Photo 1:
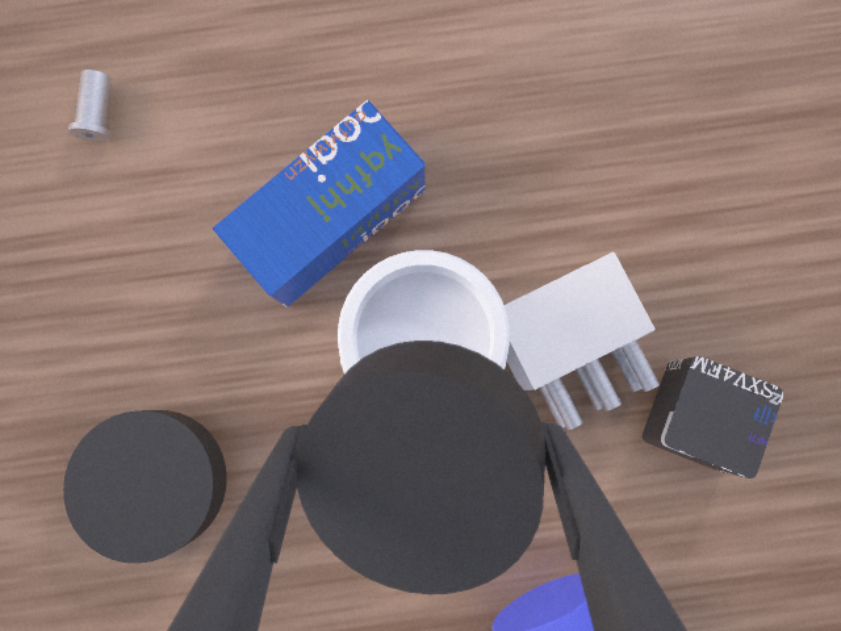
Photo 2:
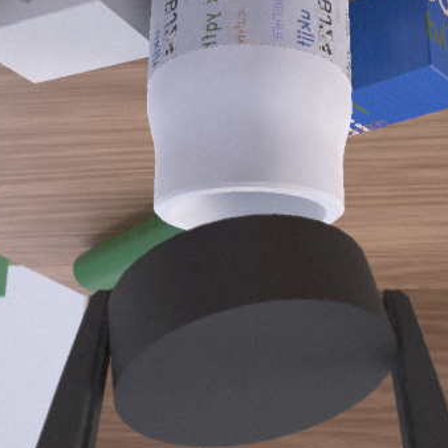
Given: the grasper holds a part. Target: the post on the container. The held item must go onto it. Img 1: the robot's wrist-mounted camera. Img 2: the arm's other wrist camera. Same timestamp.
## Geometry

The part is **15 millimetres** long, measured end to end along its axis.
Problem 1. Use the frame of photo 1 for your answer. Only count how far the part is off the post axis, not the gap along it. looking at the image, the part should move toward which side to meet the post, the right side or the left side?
the left side
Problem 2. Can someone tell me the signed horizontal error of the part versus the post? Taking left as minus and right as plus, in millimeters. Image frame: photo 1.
+1.4 mm
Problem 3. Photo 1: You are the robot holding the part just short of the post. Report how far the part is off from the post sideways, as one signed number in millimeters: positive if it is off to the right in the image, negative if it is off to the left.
+1.4 mm
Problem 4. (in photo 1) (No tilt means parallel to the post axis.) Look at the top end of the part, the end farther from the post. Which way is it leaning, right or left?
Left
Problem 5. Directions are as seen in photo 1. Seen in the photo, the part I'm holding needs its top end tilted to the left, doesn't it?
No
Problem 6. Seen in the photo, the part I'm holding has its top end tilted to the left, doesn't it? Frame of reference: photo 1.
Yes
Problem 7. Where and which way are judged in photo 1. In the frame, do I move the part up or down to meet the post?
up
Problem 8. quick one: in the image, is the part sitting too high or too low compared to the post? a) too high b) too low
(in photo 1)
b
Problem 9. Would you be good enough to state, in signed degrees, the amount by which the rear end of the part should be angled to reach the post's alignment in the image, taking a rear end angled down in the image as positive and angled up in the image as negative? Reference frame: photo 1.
-24°
